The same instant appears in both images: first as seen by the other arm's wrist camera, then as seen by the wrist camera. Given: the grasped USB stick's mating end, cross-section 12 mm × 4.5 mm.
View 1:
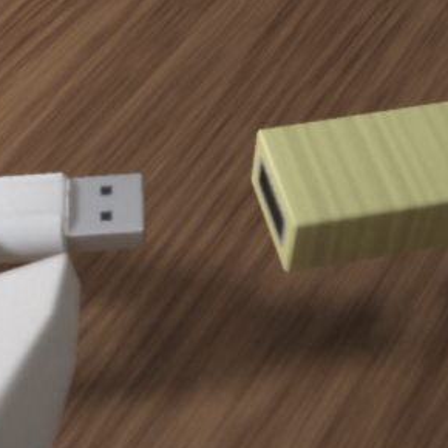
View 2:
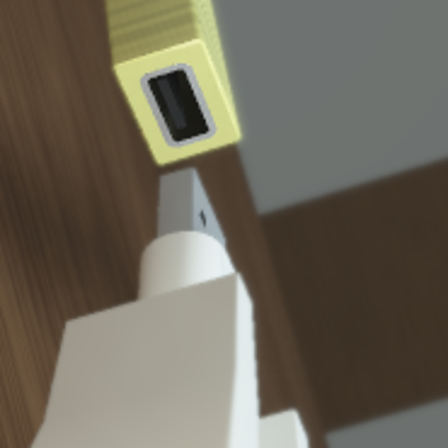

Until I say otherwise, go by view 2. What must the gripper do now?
Tilt the grasped USB stick's rear end 7 degrees to the right and 10 degrees further from the camera, pivoting on its tip. Move the grasped USB stick 2.2 mm further from the camera. Then slide it straight in.
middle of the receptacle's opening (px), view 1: (271, 201)
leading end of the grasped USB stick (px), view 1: (143, 210)
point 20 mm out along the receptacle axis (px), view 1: (147, 220)
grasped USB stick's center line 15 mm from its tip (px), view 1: (49, 216)
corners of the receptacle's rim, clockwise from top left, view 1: (261, 160), (284, 221), (281, 242), (258, 181)
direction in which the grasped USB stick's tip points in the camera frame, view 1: [1.00, -0.07, -0.06]
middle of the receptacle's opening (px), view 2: (178, 106)
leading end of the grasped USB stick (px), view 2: (192, 208)
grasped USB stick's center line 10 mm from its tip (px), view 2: (192, 264)
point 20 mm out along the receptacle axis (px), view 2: (198, 218)
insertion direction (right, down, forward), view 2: [-0.13, -0.58, 0.81]
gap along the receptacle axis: 20.1 mm
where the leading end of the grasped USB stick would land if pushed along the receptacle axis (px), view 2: (173, 95)
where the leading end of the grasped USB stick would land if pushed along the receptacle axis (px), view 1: (267, 190)
